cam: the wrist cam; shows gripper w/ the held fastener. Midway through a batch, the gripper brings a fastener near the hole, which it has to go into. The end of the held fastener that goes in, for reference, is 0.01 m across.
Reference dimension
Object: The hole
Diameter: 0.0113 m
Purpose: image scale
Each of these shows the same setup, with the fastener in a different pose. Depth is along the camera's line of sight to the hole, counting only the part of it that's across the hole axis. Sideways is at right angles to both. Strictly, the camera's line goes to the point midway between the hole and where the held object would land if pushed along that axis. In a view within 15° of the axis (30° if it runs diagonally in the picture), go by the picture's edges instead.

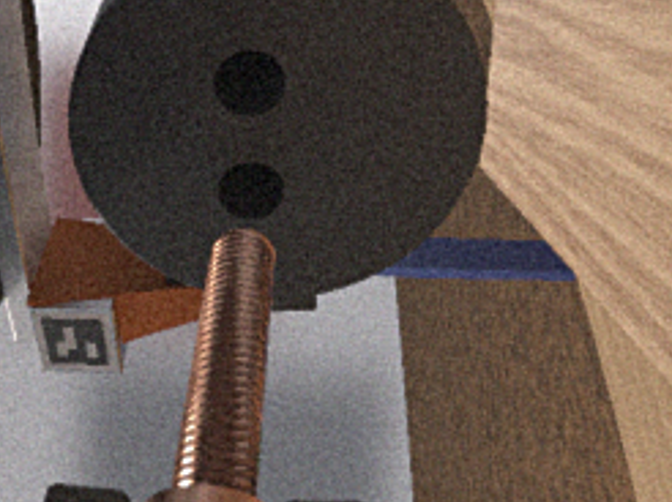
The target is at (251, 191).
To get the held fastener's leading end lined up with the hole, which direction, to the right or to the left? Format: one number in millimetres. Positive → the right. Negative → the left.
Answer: +2

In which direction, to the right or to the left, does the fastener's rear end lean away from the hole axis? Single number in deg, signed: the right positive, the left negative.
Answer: -7

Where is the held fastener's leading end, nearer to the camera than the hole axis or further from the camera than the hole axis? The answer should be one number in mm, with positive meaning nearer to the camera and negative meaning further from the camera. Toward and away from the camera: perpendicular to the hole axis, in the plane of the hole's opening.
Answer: -4
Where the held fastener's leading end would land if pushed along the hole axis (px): (240, 211)
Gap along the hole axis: 12 mm

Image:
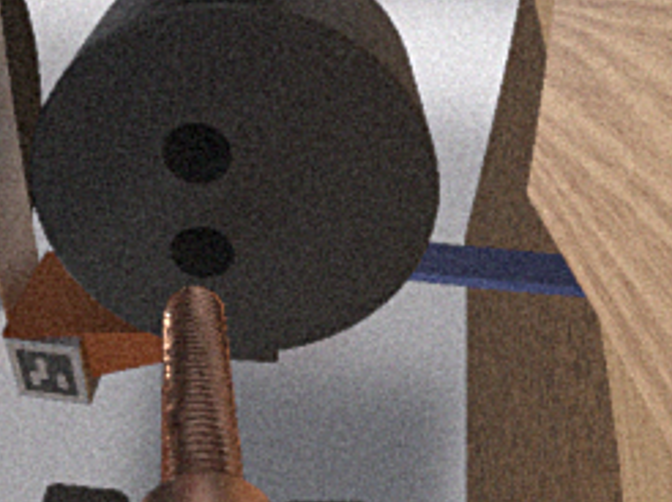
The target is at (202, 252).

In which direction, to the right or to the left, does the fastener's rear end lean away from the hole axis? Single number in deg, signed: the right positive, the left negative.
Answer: +6

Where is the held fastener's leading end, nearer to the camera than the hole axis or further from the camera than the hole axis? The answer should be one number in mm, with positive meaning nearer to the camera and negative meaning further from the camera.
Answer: -4
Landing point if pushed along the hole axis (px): (201, 270)
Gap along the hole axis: 11 mm

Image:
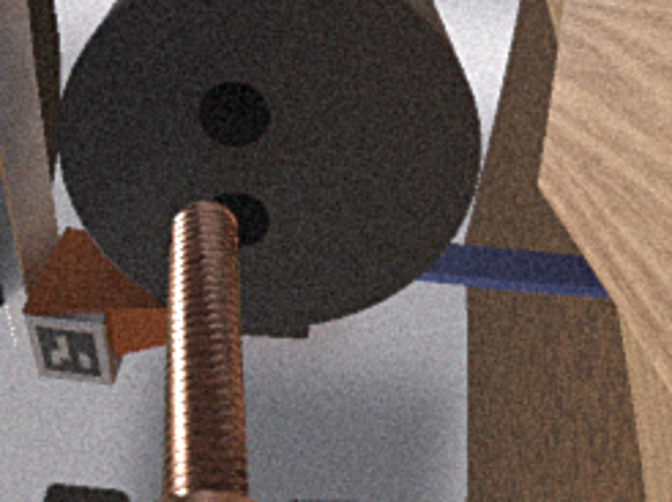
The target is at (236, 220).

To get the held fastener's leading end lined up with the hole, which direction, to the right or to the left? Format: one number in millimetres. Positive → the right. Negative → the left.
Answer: +5

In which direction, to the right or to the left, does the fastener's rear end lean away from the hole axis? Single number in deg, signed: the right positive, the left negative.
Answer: +7

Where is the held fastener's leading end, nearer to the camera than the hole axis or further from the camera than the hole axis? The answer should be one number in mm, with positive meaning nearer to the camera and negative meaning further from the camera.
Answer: +5
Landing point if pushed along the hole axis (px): (211, 190)
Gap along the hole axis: 10 mm

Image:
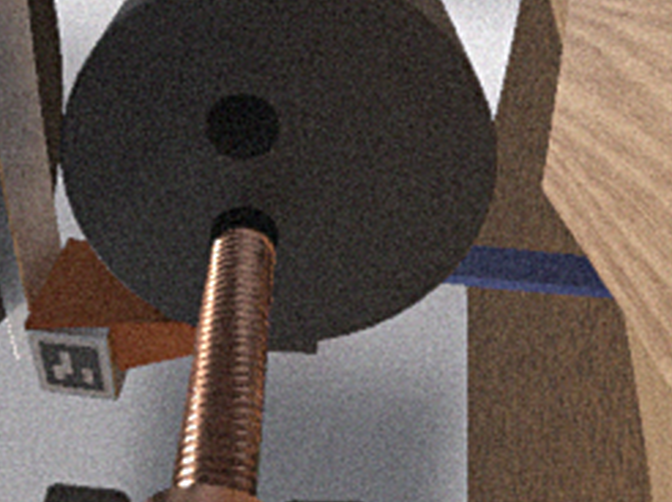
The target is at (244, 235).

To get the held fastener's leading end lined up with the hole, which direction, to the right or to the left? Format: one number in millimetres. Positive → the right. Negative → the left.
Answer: 0

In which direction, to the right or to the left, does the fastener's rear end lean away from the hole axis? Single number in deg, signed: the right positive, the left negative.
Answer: 0

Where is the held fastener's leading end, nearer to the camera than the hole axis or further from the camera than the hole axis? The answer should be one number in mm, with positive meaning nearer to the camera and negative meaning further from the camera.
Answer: 0
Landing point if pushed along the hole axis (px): (245, 235)
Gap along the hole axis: 5 mm

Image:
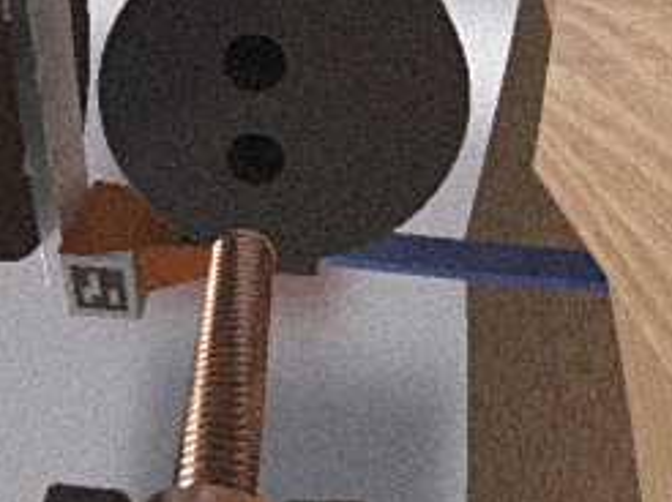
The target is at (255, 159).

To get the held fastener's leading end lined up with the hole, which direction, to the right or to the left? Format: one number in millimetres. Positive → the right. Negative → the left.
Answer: 0

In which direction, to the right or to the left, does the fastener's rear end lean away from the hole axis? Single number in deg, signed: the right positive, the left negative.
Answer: 0

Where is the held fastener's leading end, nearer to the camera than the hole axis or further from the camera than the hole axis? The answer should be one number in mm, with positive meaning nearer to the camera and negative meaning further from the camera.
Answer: 0
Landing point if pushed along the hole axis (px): (255, 159)
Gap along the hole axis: 29 mm

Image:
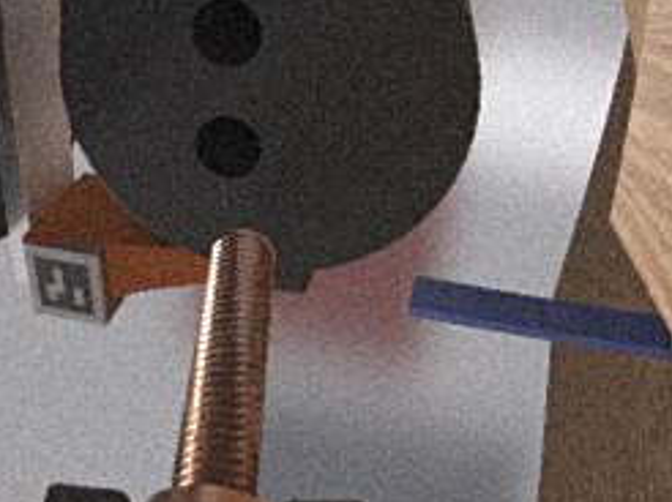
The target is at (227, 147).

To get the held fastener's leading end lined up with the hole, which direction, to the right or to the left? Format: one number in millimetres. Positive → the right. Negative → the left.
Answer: -9

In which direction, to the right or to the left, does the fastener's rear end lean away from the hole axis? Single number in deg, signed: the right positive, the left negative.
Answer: +9

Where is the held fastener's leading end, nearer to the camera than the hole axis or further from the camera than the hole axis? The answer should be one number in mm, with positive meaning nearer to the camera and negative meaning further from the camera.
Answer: -9
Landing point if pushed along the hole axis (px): (258, 215)
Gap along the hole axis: 11 mm

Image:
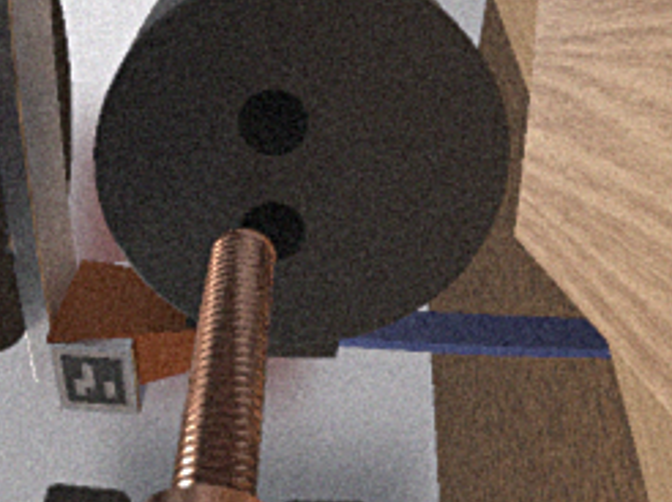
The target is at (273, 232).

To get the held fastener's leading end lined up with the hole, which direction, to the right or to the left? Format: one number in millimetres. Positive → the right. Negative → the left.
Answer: +5

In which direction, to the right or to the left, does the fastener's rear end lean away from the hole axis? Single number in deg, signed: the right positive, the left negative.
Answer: -3

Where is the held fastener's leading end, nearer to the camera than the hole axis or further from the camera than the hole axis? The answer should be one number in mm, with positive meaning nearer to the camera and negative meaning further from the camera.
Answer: +1
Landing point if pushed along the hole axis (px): (244, 225)
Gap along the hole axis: 9 mm

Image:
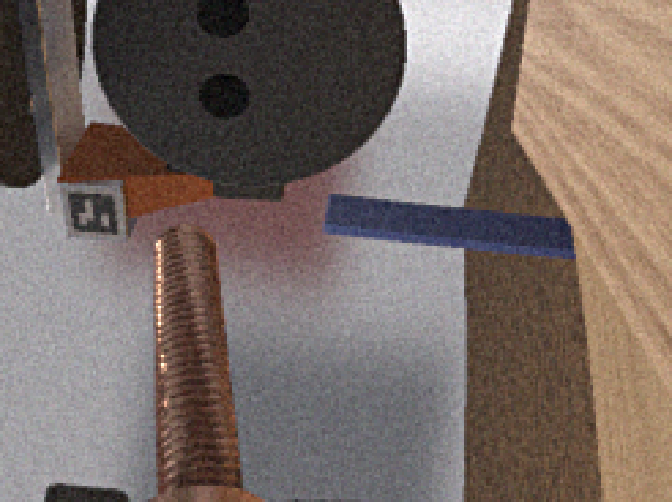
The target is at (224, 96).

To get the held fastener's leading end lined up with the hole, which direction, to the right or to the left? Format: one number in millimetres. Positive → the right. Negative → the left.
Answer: +1

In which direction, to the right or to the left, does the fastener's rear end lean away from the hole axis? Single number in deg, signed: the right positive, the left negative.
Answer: +9

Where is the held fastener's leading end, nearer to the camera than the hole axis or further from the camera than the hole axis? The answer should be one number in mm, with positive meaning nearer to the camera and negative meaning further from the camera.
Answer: +4
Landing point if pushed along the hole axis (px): (222, 80)
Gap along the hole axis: 59 mm
